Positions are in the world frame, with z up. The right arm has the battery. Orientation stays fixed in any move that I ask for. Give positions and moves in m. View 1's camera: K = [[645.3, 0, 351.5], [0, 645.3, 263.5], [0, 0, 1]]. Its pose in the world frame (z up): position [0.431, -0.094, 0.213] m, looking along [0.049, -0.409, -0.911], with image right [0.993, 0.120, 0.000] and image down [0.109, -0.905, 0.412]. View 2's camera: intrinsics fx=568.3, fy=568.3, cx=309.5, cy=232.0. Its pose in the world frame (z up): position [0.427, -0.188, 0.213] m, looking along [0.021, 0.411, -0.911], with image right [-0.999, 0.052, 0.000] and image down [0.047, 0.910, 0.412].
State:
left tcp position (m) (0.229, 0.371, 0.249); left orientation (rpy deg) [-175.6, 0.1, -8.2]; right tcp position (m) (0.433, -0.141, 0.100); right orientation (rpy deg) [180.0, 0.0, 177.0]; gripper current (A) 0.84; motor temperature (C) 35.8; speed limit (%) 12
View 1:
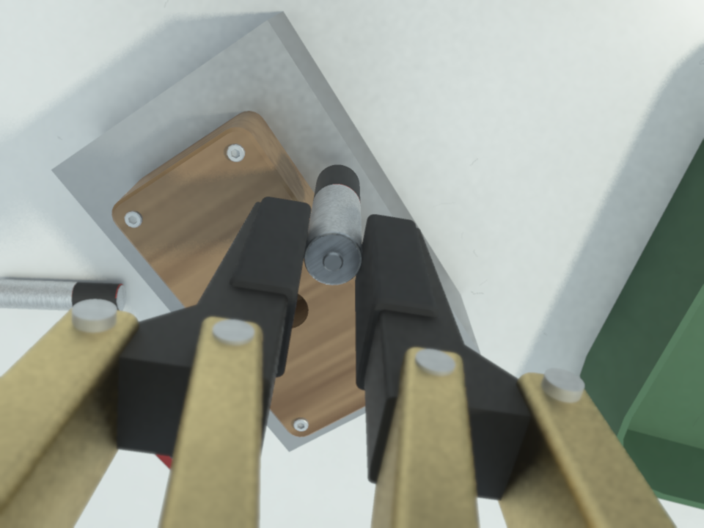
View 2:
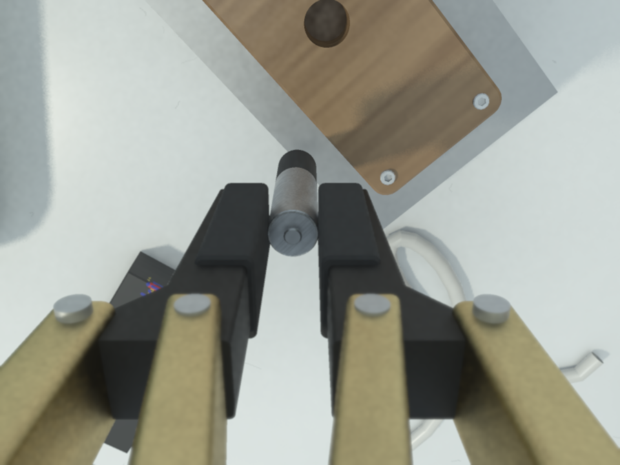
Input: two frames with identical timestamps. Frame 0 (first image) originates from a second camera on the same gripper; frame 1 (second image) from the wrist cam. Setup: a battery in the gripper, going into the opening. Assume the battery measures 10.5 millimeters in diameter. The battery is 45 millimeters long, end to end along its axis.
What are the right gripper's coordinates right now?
(0.433, -0.141, 0.100)
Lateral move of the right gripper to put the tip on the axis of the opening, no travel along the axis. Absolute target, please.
(0.423, -0.177, 0.100)
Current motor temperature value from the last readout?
35.8 C
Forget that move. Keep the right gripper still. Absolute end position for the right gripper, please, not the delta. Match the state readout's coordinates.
(0.433, -0.141, 0.100)
